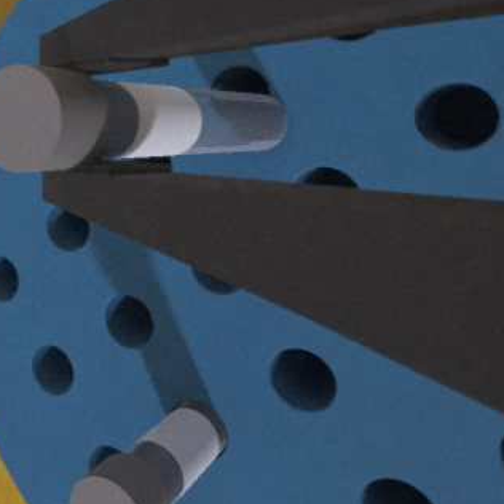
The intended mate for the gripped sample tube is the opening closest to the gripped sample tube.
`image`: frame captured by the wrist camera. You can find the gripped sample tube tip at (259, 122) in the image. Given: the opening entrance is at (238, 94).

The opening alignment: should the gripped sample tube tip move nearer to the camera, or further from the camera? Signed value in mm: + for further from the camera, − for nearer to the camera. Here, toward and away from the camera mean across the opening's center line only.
6.0
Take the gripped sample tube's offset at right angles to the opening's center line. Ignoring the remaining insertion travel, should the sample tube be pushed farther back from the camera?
Yes.
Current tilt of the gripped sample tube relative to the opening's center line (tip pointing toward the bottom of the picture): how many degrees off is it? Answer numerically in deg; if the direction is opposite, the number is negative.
0.7
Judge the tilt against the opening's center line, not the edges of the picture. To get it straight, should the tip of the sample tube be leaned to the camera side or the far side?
Lean it 5.6° to the far side.
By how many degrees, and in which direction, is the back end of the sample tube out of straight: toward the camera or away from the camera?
5.6°, away from the camera
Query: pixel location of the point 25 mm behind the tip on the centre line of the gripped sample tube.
(220, 121)
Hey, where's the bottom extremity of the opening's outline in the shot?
(237, 122)
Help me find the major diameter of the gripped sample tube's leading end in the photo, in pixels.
52
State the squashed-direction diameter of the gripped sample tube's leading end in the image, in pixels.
50
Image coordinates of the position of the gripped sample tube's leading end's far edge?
(234, 121)
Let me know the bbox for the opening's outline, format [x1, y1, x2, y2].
[209, 66, 268, 122]
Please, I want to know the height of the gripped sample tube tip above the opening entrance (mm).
0.8
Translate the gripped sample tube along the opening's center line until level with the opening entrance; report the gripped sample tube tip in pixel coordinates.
(260, 122)
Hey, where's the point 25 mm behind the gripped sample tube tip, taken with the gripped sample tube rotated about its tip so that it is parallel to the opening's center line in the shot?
(230, 123)
